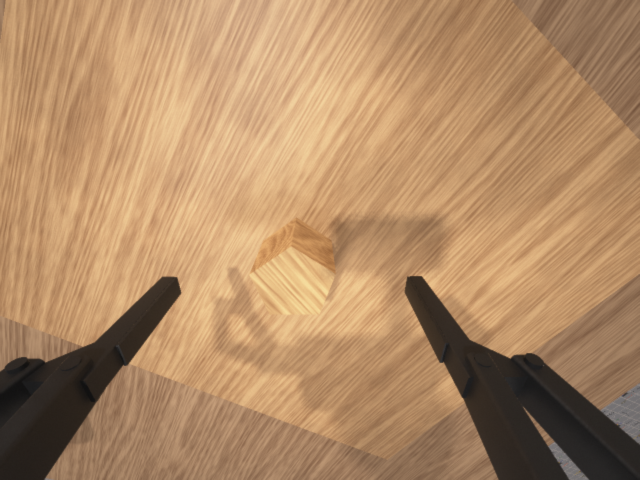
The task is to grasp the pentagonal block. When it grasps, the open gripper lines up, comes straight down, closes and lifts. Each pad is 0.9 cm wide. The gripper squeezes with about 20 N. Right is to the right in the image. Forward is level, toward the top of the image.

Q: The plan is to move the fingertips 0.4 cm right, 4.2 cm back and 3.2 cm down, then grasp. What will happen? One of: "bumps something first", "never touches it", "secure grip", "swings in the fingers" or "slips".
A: never touches it

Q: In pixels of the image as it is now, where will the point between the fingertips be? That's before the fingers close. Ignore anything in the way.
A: (306, 310)
